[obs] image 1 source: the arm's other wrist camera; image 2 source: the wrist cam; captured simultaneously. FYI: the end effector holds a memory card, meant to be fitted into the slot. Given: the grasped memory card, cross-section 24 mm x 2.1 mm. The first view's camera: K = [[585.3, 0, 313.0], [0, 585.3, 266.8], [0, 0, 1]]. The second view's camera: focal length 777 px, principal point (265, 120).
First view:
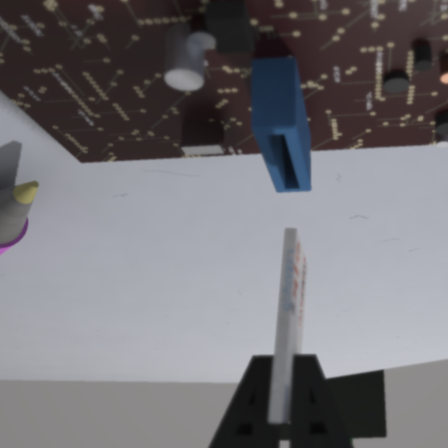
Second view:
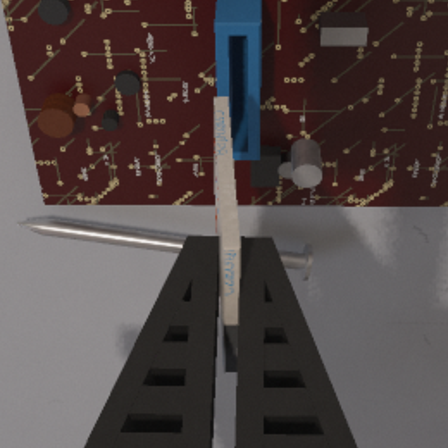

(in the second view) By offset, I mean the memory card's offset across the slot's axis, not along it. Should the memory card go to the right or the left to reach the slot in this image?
The right
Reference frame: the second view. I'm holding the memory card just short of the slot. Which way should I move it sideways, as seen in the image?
Right.
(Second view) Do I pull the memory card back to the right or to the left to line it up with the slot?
right
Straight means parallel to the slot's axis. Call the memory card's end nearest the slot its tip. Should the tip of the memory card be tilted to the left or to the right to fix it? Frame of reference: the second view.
The tip should be tilted to the right.
